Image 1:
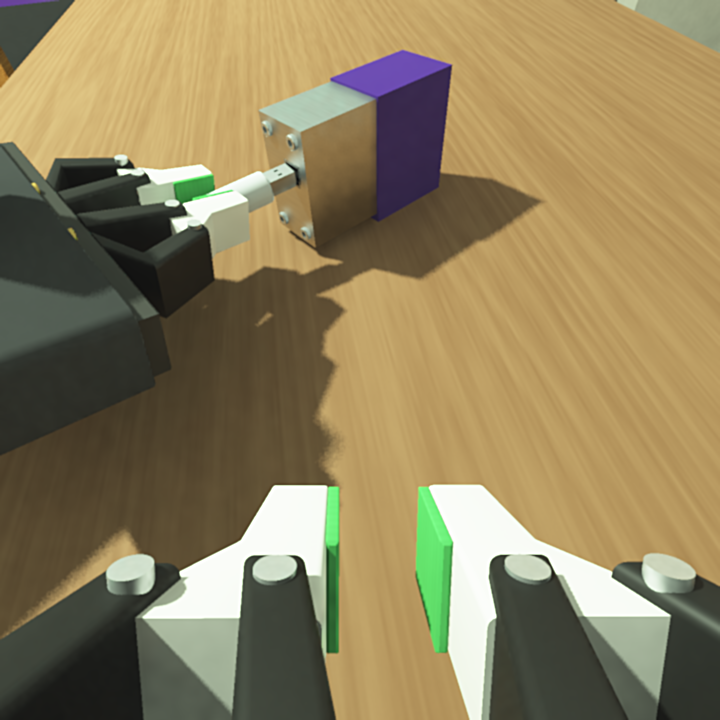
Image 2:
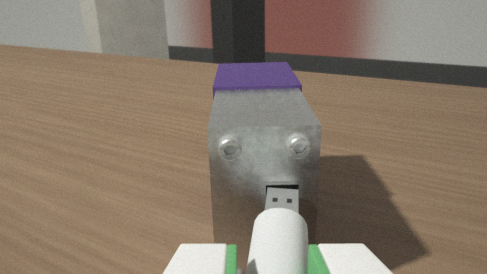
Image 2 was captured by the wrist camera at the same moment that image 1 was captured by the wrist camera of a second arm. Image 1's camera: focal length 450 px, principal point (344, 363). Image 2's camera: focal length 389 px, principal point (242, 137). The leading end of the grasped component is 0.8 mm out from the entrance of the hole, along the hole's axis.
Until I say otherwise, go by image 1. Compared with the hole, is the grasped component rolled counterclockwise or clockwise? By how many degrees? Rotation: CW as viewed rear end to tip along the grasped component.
2° clockwise
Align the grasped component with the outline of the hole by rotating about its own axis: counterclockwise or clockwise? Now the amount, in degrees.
2° counterclockwise
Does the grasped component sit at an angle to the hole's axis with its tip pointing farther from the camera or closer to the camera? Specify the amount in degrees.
9° closer
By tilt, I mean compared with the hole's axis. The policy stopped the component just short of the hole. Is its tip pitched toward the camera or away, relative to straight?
Its tip is pitched toward the camera.
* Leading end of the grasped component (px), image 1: (291, 175)
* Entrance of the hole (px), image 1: (293, 174)
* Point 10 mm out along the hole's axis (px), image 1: (273, 183)
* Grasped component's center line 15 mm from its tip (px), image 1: (260, 189)
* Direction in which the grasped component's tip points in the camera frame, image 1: [0.83, -0.49, 0.24]
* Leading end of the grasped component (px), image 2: (282, 199)
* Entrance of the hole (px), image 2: (282, 198)
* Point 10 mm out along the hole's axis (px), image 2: (286, 218)
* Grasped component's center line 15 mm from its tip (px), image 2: (279, 236)
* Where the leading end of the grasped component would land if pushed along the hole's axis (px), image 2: (282, 198)
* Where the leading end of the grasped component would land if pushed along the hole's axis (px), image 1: (293, 174)
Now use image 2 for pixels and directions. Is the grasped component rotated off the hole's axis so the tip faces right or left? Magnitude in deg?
9° right
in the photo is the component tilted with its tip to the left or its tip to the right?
right
